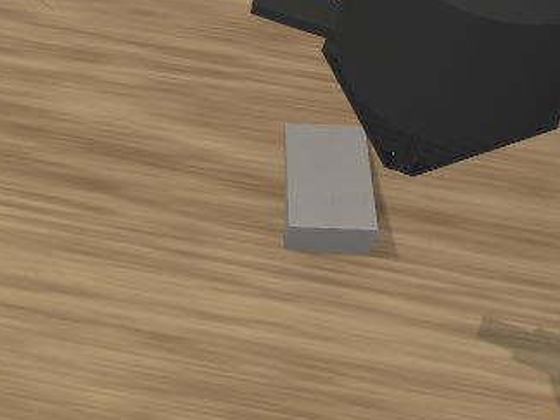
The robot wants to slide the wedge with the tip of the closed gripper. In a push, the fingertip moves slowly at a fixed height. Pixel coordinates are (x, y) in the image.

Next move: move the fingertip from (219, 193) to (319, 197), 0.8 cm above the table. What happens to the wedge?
It slides along with almost no turn.
